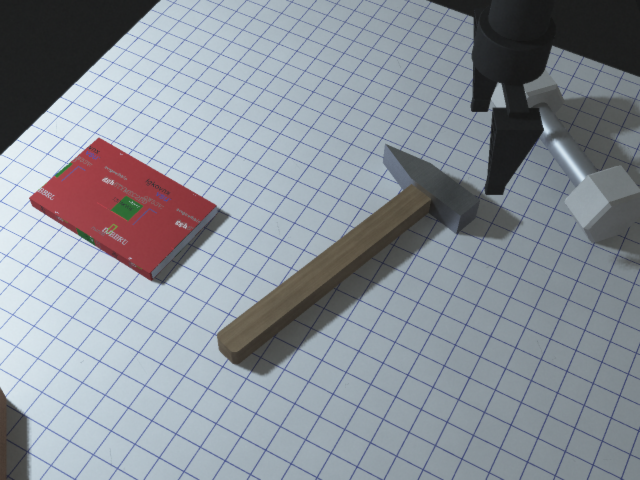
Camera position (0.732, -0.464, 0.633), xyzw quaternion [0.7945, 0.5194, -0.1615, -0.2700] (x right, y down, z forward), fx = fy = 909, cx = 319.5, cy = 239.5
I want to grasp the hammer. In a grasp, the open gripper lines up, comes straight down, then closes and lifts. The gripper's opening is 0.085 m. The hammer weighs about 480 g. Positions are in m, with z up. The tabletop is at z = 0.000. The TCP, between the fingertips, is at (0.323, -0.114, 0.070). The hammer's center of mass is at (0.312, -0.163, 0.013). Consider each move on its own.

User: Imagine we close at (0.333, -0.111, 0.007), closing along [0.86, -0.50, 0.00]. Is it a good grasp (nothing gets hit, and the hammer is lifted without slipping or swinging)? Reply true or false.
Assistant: false

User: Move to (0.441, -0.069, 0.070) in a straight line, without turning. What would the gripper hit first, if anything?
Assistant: Nothing

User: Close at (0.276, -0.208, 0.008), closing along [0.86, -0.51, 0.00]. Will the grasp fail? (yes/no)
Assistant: yes

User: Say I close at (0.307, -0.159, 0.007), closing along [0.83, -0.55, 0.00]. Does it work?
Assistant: Yes
